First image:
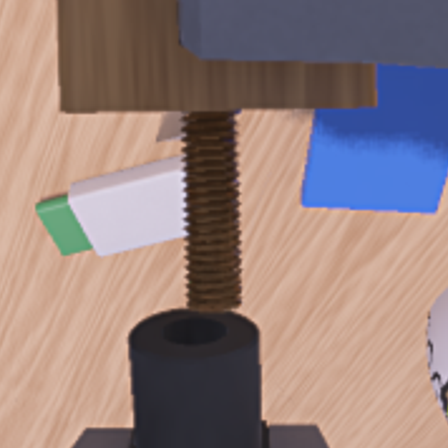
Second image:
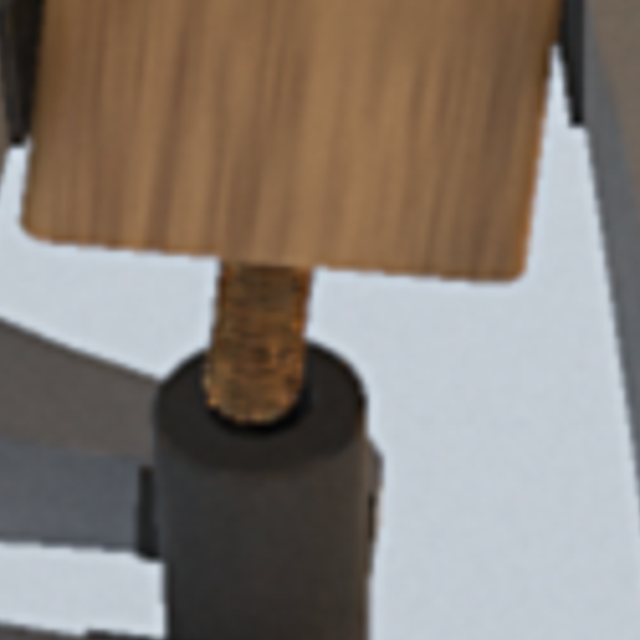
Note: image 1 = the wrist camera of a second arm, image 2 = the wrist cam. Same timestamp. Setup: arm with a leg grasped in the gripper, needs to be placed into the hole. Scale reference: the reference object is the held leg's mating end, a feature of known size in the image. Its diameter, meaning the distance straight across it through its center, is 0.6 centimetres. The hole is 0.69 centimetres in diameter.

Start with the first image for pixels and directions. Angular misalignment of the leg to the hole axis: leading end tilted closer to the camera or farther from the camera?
closer
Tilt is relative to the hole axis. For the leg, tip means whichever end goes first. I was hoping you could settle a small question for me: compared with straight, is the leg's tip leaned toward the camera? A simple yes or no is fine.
Yes
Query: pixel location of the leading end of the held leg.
(214, 305)
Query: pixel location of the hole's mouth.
(194, 331)
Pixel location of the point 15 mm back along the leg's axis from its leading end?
(210, 155)
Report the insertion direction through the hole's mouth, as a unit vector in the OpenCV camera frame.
[0.01, 0.90, 0.44]
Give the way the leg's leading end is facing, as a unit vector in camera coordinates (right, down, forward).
[0.01, 0.95, 0.32]
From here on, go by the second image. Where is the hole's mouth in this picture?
(259, 399)
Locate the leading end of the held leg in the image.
(251, 387)
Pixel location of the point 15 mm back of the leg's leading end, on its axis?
(276, 189)
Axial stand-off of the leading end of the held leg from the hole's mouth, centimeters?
0.28 cm
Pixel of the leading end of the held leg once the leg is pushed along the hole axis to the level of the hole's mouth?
(252, 423)
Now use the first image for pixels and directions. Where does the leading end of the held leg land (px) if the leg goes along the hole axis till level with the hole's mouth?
(215, 330)
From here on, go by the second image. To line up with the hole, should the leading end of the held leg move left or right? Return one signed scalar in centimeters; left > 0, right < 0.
-0.05
